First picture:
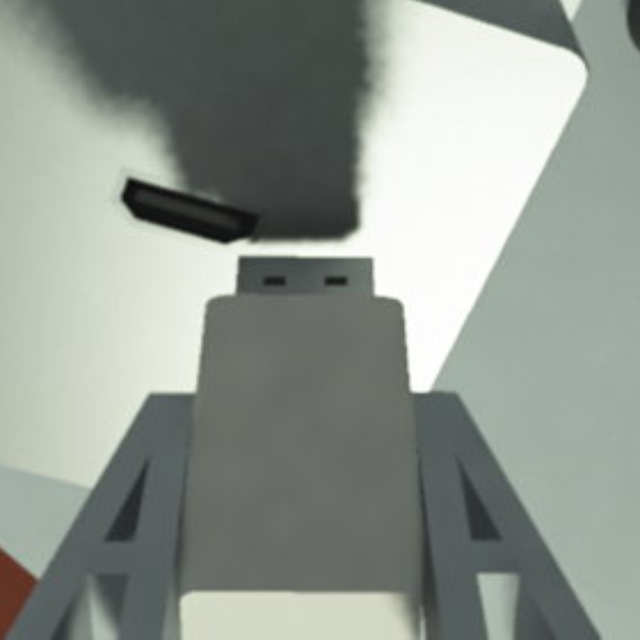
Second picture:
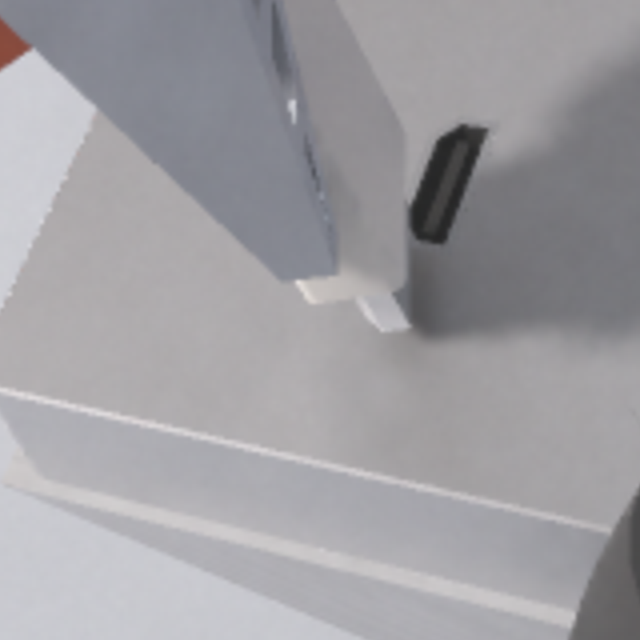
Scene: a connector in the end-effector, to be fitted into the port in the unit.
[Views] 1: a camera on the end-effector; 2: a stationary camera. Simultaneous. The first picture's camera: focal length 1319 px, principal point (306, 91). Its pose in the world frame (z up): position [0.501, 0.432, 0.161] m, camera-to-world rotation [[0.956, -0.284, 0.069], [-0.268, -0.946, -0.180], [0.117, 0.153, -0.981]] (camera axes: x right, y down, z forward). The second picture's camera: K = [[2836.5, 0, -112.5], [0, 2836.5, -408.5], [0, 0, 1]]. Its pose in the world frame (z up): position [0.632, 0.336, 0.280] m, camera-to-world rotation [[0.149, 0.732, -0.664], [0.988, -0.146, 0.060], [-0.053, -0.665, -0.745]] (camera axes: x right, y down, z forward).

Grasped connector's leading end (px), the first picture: (305, 270)
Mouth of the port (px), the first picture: (187, 214)
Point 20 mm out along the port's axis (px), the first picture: (169, 336)
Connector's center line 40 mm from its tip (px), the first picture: (301, 602)
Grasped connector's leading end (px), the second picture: (388, 271)
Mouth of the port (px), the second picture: (444, 182)
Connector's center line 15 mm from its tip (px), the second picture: (337, 178)
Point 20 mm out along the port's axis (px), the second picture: (392, 56)
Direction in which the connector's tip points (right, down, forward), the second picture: [0.42, 0.72, 0.56]
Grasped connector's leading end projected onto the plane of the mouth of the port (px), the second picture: (398, 291)
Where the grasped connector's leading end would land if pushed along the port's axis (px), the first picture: (305, 251)
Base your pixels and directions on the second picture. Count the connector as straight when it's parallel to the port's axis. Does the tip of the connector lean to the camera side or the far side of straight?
It leans to the camera side, by 2°.
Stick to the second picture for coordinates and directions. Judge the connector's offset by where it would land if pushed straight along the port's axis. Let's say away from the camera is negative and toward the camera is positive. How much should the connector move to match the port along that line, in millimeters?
-10.2 mm
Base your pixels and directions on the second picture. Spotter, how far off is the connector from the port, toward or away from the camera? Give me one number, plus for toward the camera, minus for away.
+10.2 mm
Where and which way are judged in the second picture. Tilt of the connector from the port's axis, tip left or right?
Right
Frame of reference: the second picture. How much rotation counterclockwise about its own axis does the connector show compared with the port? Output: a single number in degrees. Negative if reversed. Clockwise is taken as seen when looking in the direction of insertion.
19
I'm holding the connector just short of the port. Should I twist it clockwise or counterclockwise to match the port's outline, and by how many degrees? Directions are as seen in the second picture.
Clockwise, 19 degrees.
